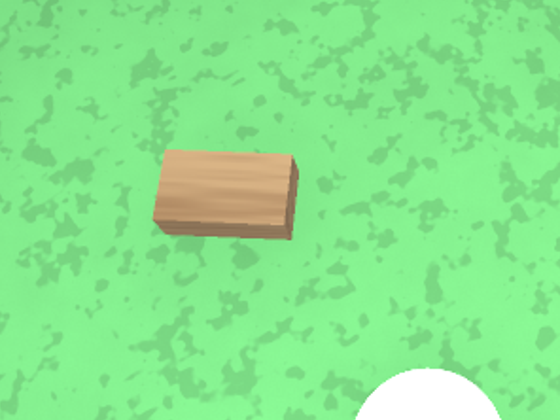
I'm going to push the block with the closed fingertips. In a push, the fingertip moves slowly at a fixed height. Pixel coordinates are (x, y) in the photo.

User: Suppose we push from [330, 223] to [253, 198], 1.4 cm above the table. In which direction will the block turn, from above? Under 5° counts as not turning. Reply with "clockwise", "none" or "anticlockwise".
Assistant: none

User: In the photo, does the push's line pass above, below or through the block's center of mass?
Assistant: Through it

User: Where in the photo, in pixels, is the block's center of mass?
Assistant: [228, 194]
